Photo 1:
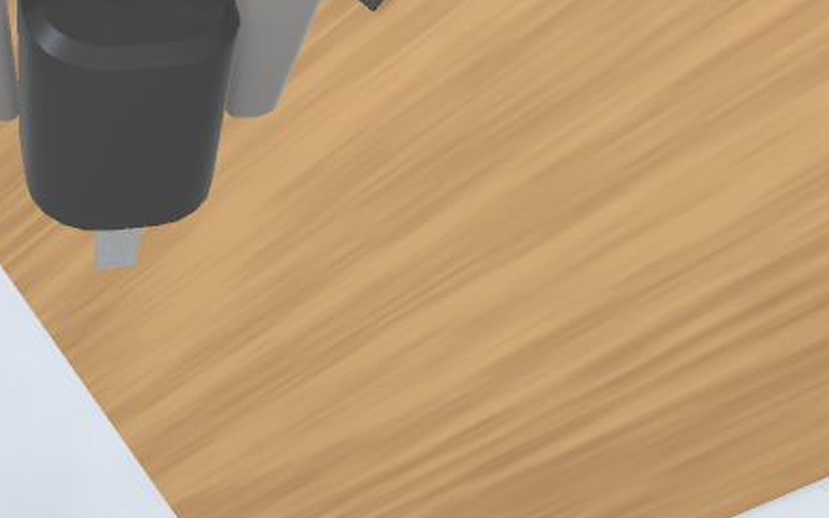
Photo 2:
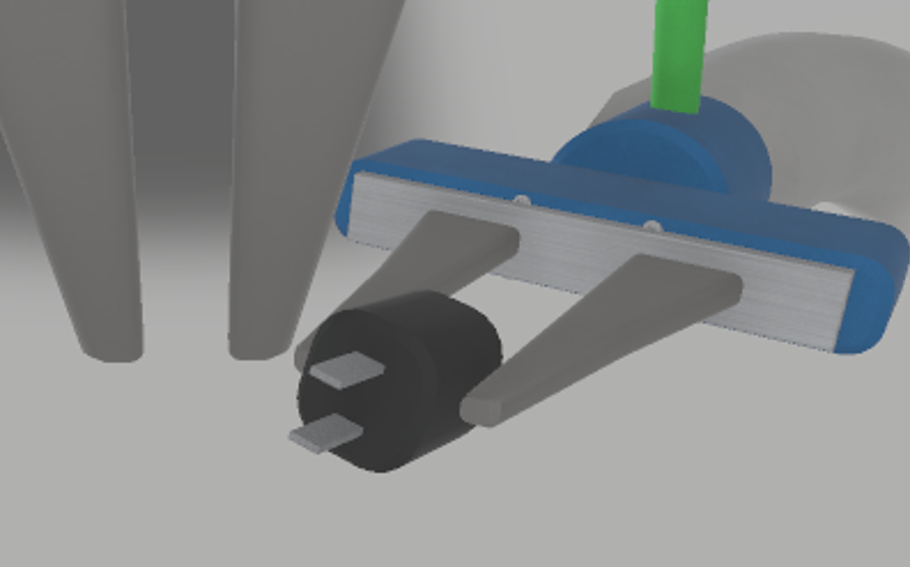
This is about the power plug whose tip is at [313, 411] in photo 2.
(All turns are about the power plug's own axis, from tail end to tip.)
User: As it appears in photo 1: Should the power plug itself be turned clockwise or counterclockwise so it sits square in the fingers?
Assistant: clockwise

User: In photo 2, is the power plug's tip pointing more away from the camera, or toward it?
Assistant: toward

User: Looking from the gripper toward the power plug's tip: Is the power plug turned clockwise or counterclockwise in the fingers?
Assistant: counterclockwise
